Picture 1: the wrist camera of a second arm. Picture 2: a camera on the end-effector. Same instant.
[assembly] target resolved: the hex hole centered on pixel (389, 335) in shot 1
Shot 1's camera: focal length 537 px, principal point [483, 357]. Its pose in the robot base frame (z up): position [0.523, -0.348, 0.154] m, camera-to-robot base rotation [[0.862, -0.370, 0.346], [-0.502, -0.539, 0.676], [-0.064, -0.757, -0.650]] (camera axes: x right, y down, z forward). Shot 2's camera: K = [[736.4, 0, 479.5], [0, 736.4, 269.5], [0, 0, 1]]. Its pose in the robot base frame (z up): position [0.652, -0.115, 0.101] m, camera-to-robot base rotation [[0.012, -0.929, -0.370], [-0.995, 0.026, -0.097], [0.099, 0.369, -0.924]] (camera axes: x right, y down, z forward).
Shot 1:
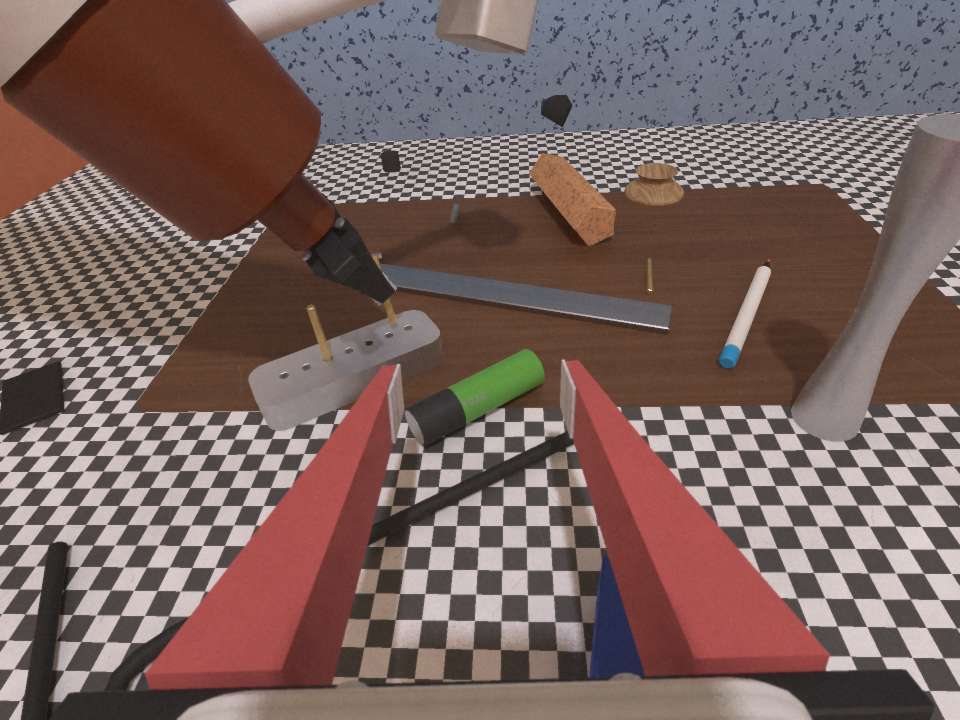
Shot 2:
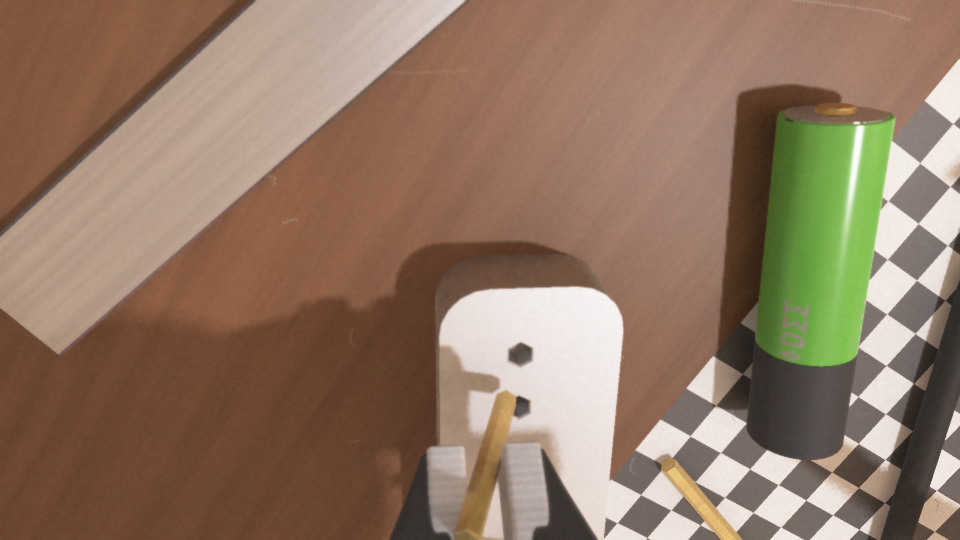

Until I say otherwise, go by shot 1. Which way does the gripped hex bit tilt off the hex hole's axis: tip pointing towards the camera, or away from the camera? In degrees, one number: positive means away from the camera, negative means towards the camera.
-15

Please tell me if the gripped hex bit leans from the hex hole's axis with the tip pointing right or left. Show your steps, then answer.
Tip at [393, 322]
30 mm back along its center line: [376, 266]
If it were straight, that would be at [382, 272]
The difference has a component of 4.3 px left
At about 2.12 px/mm, that's 4.3 / 2.12 = 2.0 mm
Its back end leans asin(2.0 / 30) = 4° that way, so its tip points right
Answer: Right

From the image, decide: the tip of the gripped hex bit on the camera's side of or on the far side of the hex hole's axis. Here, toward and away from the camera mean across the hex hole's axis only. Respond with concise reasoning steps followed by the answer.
Shot 1: tip at [393, 322], hex hole at [389, 335]
Shot 2: tip at [506, 399], hex hole at [518, 407]
Let g be the gap along the axis, d the offset away from shot 1's camera, and s the offset to the right in shot 1
s ≈ 3.5 mm
In shot 1 it looks 5.6 mm out along the axis: 0.8 g + 0.6 d = 5.6
In shot 2 it looks -1.6 mm across the axis (right is positive): -0.86 d + 0.5 s = -1.6
Solving: g = 4.1 mm, d = 3.9 mm
Answer: Far side
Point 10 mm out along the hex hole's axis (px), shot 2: [527, 440]
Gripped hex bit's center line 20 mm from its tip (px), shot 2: [486, 469]
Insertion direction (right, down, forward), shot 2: [-0.10, -0.37, 0.92]
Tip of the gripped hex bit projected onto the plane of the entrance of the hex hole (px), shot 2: [503, 386]
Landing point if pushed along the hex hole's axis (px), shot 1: [394, 329]

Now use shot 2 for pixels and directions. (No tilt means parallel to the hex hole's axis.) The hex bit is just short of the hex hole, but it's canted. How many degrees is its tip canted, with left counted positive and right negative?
-15°

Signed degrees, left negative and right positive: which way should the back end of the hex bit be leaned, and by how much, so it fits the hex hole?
+15°
